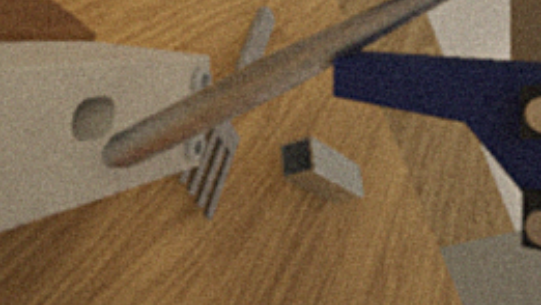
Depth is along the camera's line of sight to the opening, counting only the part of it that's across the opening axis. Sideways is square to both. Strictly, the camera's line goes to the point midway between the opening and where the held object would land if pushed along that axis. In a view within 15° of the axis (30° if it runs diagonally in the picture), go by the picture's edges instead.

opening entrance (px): (94, 118)
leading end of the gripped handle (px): (113, 156)
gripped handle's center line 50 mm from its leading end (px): (340, 41)
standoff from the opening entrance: 3.8 mm
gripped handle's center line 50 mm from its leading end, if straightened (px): (371, 209)
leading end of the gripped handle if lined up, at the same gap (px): (110, 121)
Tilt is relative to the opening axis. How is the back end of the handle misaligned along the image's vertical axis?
Tilted up
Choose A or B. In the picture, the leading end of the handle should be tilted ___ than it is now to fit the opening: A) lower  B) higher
B
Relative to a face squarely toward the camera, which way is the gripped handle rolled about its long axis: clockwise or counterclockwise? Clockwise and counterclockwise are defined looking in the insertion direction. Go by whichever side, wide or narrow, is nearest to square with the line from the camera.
clockwise
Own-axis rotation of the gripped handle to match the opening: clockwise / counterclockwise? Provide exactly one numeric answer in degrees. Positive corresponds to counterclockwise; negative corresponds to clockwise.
-2
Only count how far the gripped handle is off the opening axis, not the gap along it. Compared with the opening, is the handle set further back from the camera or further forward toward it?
Further back
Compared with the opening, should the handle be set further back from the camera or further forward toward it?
Further forward
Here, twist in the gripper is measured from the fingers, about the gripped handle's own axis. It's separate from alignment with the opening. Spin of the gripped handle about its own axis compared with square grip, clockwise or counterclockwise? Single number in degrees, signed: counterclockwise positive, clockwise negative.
-5
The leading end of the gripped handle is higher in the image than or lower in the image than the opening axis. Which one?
lower
